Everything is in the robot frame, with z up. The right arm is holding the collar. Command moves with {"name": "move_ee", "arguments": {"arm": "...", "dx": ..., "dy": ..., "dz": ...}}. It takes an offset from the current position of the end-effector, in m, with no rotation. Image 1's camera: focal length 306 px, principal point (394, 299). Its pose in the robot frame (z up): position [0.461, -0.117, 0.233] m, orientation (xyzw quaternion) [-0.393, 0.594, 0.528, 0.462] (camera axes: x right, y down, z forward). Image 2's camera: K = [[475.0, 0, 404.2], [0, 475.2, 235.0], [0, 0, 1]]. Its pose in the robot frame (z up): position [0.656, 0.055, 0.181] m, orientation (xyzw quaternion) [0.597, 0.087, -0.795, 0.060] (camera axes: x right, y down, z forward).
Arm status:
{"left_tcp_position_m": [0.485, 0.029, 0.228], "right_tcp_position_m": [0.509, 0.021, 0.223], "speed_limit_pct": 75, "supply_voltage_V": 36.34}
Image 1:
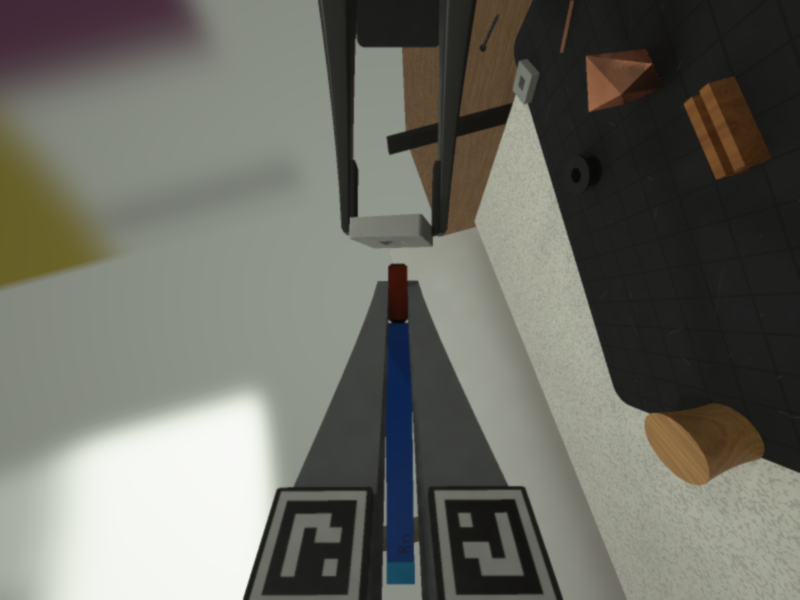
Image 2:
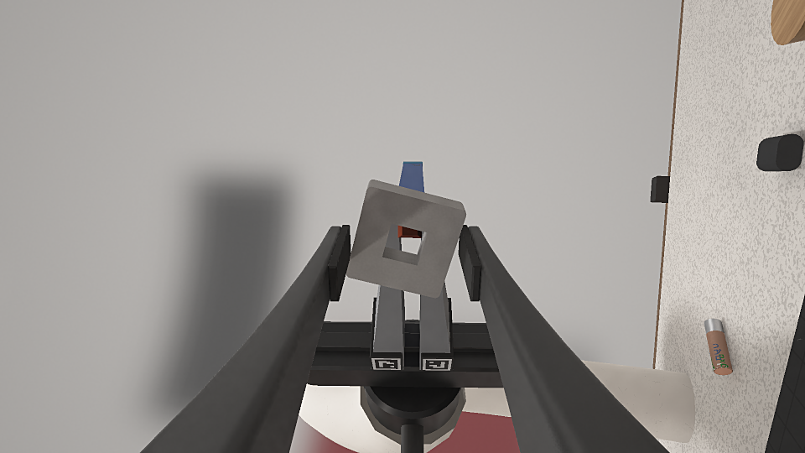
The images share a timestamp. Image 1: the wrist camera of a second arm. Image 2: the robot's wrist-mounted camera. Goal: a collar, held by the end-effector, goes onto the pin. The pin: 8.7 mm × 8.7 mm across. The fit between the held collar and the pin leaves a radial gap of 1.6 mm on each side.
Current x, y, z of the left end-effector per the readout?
[0.485, 0.029, 0.228]
